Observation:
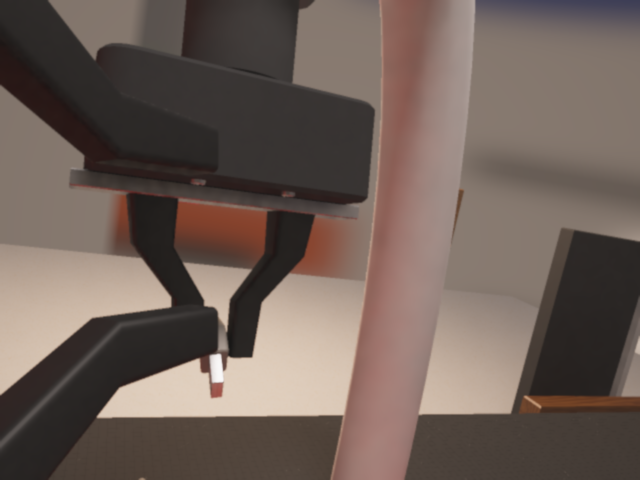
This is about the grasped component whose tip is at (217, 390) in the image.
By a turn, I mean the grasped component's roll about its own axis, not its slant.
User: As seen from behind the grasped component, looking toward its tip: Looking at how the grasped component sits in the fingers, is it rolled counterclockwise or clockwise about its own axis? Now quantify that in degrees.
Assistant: clockwise, 12°
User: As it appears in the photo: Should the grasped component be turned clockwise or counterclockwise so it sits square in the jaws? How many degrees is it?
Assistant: clockwise, 12°
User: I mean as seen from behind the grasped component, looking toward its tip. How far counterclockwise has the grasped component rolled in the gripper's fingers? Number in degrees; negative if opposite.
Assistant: -12
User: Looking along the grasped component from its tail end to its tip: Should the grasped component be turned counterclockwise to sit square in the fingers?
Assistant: yes
